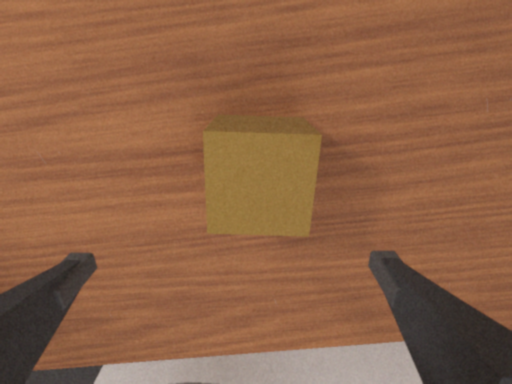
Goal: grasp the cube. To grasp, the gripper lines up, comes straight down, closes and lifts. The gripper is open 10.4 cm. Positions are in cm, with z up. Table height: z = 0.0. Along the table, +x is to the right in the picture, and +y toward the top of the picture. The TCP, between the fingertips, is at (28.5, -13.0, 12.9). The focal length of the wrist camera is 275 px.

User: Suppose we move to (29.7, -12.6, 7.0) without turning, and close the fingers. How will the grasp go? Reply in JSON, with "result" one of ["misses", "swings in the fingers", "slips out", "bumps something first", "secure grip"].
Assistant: {"result": "misses"}

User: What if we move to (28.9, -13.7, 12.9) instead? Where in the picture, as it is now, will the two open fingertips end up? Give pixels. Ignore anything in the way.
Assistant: (110, 275) and (376, 273)

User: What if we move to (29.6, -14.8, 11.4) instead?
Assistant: (144, 272) and (373, 271)

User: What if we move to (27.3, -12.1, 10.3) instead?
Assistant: (95, 210) and (324, 208)

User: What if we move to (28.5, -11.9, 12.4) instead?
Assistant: (96, 228) and (368, 226)

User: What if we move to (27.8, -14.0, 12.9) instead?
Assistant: (82, 280) and (344, 278)

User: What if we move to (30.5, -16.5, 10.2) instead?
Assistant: (175, 284) and (375, 283)

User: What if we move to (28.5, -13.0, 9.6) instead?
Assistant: (131, 219) and (343, 217)
